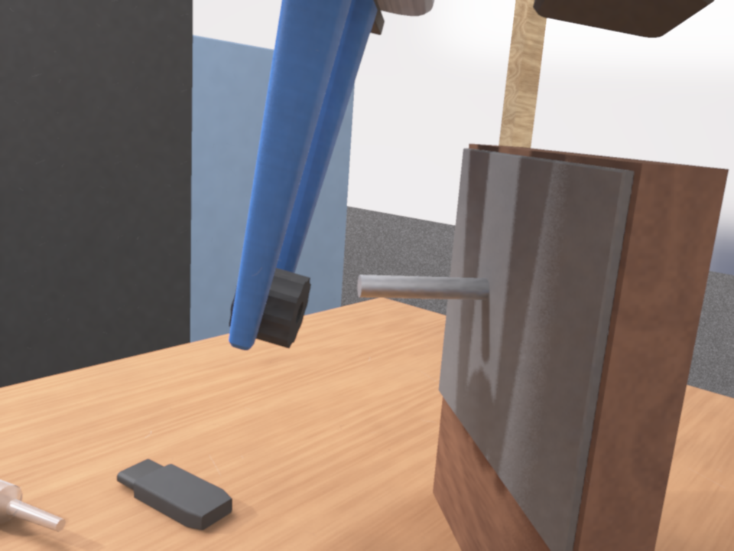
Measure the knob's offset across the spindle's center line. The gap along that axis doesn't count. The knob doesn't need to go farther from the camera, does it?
No, it doesn't.
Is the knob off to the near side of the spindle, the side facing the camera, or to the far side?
far
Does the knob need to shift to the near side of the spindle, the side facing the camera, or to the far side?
near
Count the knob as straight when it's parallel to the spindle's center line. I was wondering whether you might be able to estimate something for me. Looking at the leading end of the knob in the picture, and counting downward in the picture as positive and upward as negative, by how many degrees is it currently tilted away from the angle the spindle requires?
+15°
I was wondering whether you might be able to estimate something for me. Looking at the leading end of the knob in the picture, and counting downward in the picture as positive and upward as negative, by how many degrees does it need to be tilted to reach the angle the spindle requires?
-15°
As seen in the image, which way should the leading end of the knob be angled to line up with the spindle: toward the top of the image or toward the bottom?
top
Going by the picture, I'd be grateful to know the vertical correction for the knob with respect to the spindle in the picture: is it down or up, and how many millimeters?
Up, 8 mm
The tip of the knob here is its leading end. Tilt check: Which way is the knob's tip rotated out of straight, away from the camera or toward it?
The tip is rotated 15° toward the camera.
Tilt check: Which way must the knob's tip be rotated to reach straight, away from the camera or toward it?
The tip must be rotated 15° away from the camera.
